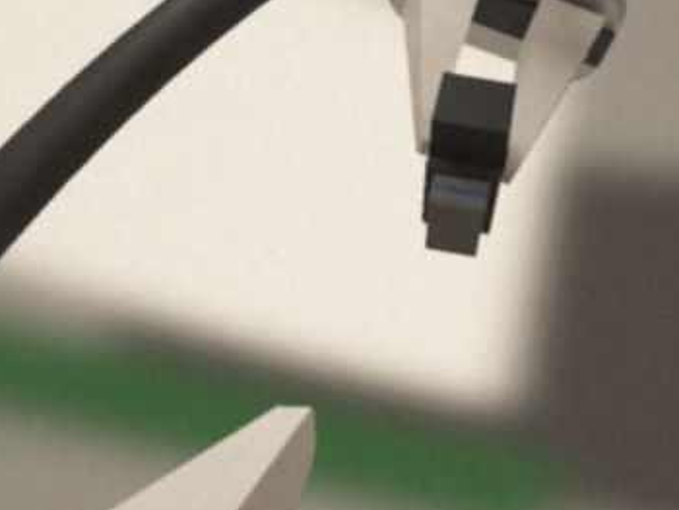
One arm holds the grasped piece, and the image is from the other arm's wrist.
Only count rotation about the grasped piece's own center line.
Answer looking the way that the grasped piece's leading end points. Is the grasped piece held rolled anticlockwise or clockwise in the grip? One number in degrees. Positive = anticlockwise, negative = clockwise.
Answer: -11
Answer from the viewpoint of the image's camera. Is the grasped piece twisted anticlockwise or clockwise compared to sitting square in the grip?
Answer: anticlockwise
